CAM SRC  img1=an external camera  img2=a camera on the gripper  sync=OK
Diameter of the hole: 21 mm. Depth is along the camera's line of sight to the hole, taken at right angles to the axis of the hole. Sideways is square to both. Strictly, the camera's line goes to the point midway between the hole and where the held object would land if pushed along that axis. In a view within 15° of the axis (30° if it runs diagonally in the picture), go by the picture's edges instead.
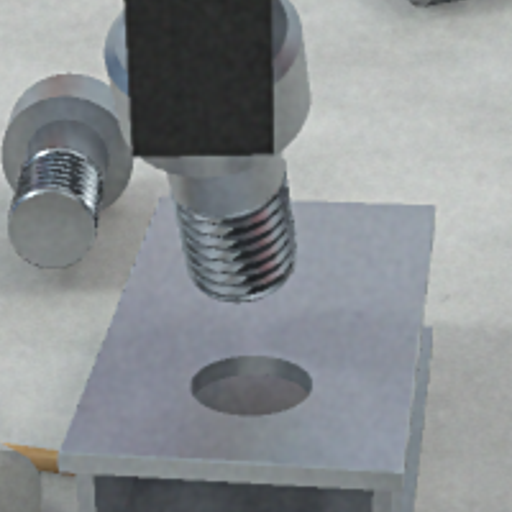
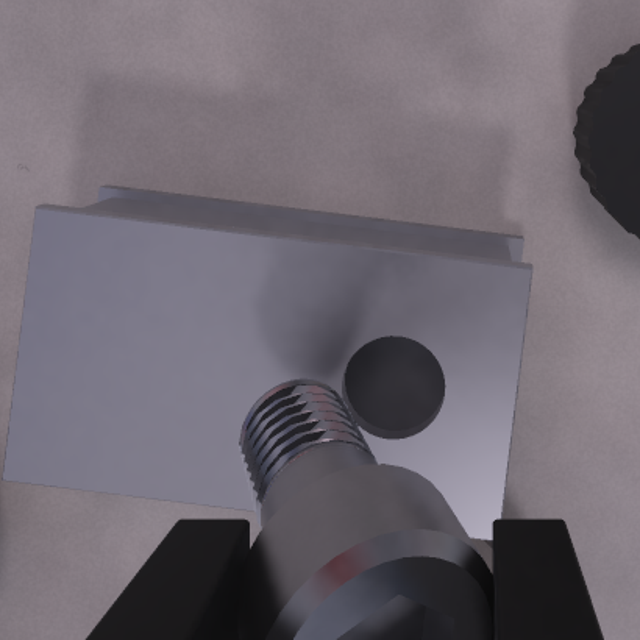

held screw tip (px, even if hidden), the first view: x=242, y=261
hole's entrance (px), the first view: x=251, y=385
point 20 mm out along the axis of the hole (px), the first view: x=249, y=280
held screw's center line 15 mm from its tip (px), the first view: x=232, y=205
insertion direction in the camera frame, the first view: [0.04, 0.89, 0.46]
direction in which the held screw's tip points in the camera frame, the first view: [0.15, 0.62, 0.77]
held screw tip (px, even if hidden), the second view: x=294, y=428
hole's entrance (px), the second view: x=393, y=387
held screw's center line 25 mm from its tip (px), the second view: x=326, y=510
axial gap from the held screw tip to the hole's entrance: 15 mm
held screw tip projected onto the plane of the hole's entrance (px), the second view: x=311, y=394
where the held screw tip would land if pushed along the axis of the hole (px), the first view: x=244, y=339
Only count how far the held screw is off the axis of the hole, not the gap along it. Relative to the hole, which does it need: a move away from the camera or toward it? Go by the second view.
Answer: toward
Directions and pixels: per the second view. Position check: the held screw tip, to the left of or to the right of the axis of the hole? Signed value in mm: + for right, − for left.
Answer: -15
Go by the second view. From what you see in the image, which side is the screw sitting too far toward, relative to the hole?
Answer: The left
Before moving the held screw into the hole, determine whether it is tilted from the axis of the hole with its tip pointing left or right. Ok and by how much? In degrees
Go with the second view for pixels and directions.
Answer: 24 degrees left
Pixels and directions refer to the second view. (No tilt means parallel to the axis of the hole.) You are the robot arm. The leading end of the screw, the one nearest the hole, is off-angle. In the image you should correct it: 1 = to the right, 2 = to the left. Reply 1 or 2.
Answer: 1
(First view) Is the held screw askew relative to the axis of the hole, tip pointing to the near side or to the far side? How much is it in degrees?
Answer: 24 degrees to the far side
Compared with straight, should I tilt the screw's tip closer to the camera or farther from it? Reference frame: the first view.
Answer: Closer to the camera.
